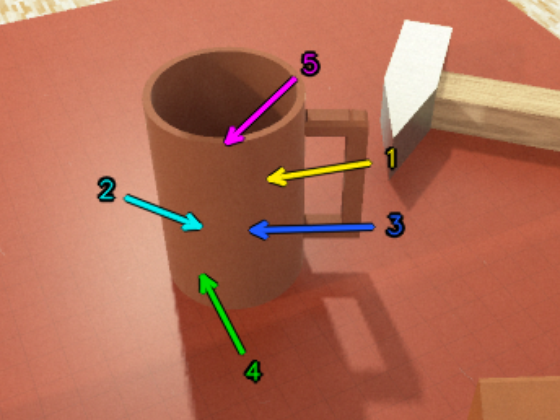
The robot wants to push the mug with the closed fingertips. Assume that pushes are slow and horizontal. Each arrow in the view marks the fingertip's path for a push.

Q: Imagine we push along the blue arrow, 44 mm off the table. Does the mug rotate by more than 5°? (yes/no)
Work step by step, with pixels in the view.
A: The push goes from (371, 226) to (252, 230).
In the view, it goes mostly left.
The center of mass is at (245, 190).
The push's line passes below the center of mass.
Pushing left, below the center of mass, turns it clockwise.
Answer: yes
